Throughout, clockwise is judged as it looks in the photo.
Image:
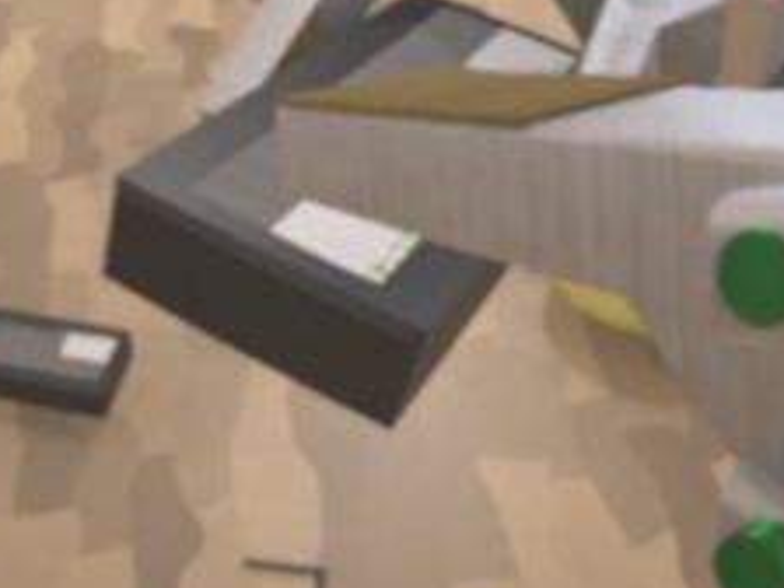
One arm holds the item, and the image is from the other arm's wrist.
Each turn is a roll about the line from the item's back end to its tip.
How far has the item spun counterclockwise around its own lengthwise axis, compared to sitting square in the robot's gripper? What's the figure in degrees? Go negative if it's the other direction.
-12.3
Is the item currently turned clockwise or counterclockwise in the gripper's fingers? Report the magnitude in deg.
12.3° clockwise
